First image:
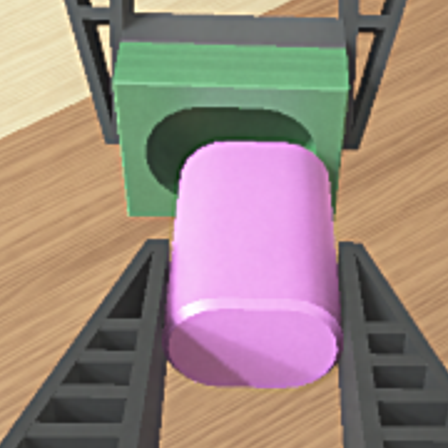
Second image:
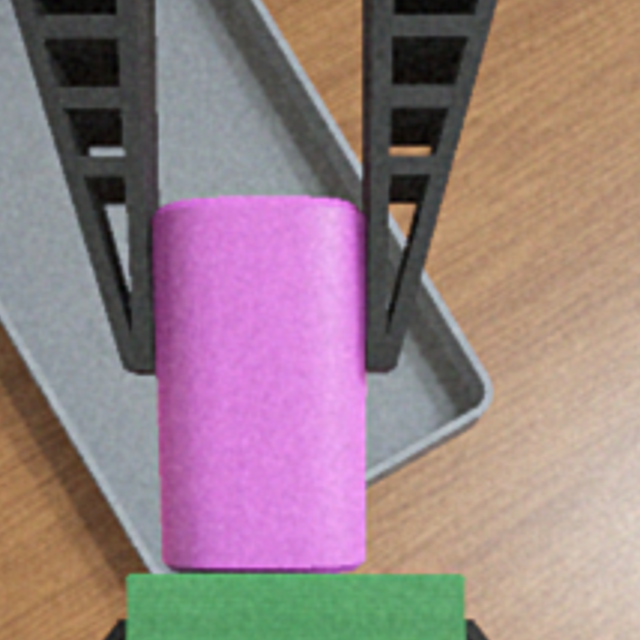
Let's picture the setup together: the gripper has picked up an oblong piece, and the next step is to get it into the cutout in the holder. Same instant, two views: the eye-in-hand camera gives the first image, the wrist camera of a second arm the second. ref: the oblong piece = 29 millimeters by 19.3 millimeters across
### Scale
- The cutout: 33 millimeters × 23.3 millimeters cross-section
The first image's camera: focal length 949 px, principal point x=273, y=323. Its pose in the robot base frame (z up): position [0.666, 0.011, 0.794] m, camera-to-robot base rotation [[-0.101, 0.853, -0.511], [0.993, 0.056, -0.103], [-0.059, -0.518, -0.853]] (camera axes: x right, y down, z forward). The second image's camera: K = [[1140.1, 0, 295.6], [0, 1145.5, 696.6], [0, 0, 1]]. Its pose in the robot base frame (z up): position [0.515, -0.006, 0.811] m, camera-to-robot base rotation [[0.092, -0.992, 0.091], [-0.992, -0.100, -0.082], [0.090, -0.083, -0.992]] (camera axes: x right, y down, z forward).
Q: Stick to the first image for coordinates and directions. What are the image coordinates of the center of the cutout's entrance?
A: x=231, y=157
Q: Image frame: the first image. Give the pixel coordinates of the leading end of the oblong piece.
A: x=255, y=182
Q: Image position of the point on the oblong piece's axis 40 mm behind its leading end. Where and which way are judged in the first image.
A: x=253, y=317
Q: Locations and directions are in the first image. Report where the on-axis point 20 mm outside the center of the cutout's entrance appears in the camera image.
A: x=227, y=229
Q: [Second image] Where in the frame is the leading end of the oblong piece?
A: x=263, y=568
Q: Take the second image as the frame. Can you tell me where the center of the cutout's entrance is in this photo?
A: x=296, y=577
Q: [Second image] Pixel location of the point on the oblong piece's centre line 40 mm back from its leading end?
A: x=259, y=272
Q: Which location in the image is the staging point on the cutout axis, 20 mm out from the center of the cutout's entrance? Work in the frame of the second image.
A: x=296, y=430
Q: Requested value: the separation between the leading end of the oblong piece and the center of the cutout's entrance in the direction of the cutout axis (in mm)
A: 1 mm
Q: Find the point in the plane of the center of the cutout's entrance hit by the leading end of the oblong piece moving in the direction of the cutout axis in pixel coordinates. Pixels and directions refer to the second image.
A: x=263, y=577
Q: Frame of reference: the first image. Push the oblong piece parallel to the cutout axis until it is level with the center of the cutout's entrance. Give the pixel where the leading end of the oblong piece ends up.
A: x=255, y=178
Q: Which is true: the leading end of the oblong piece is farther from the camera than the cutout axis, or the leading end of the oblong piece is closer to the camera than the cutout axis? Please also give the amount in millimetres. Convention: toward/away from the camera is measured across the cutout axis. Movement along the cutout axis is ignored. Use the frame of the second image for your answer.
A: Farther, 5 mm
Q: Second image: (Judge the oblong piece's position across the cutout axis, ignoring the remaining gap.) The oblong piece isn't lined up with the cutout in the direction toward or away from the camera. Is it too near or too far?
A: Too far
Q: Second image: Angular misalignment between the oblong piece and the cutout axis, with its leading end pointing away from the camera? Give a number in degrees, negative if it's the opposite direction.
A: 7.7
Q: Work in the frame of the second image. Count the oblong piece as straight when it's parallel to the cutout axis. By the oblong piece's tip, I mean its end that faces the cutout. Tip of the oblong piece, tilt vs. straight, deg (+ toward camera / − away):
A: -7.7°
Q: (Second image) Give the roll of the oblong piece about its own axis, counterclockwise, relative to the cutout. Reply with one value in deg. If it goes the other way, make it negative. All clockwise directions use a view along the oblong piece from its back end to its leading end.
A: 0.4
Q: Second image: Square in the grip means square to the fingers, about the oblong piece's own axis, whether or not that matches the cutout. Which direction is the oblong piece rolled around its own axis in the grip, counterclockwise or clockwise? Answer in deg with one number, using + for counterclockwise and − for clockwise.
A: 0.0
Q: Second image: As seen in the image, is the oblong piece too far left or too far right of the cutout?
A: Too far left
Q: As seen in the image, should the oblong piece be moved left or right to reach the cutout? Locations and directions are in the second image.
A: Right
